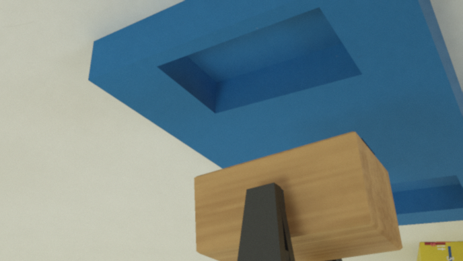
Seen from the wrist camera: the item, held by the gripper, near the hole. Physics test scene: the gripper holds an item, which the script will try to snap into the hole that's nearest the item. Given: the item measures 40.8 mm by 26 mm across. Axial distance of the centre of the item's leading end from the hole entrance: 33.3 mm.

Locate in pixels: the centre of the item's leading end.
(288, 172)
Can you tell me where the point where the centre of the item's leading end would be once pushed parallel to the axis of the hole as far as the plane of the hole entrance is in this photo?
(287, 61)
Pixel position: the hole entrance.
(257, 70)
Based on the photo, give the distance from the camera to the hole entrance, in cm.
15.0 cm
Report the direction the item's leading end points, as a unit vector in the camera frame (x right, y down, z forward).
[0.01, -0.92, 0.38]
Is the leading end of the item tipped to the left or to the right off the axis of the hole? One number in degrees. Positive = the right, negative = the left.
-5
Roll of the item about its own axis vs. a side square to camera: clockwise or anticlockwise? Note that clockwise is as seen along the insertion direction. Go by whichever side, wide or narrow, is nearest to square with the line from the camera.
anticlockwise
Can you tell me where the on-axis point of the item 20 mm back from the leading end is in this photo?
(297, 248)
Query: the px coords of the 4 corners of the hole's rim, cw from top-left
(156, 66), (319, 7), (362, 74), (215, 113)
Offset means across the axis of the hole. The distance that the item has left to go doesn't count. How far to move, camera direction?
3.9 mm away from the camera.
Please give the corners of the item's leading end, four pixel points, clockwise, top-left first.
(197, 175), (352, 131), (384, 169), (242, 202)
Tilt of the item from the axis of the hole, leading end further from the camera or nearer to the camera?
further
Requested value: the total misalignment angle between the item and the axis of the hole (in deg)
5°
